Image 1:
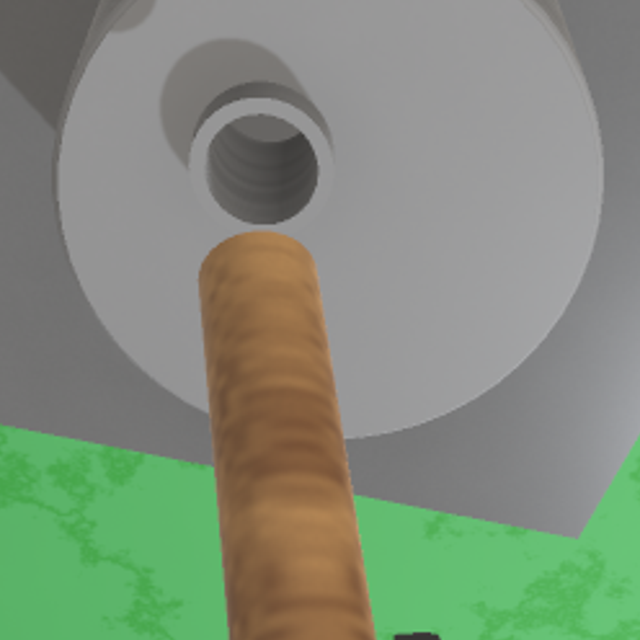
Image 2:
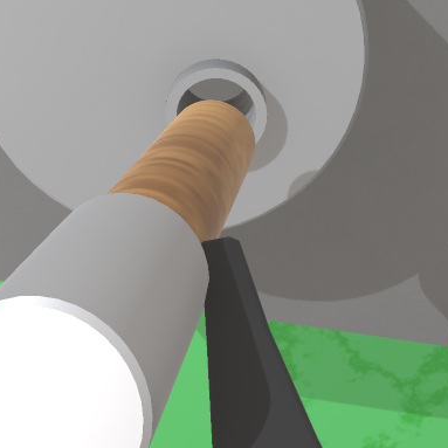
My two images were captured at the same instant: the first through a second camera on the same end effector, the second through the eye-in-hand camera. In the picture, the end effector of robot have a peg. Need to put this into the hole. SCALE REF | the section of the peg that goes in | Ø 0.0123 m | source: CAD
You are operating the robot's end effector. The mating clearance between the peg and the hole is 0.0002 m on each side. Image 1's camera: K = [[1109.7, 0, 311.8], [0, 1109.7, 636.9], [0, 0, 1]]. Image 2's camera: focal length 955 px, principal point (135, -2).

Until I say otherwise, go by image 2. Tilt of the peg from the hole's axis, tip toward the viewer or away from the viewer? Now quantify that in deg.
Away, 11°
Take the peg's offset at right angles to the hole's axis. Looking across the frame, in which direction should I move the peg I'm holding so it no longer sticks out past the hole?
To the right.
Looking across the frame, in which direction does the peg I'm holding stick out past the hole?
To the left.
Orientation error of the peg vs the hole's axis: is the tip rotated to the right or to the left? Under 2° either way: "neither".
Right
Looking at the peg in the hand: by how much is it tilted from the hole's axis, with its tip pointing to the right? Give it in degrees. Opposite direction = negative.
8
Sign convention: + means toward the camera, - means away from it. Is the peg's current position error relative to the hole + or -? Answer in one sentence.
The error is +.
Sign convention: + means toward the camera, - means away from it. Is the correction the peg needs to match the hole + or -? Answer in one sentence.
The correction is -.
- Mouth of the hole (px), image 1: (261, 171)
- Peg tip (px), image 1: (257, 279)
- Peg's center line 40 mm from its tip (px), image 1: (299, 613)
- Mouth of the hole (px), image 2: (216, 115)
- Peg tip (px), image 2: (211, 142)
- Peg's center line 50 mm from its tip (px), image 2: (128, 272)
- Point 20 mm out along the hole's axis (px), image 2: (216, 172)
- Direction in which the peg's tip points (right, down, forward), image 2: [0.23, -0.09, 0.97]
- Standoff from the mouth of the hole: 16.9 mm
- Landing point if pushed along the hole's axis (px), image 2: (212, 97)
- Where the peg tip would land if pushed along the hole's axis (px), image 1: (264, 198)
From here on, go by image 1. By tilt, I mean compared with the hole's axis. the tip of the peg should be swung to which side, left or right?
right
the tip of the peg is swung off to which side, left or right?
left
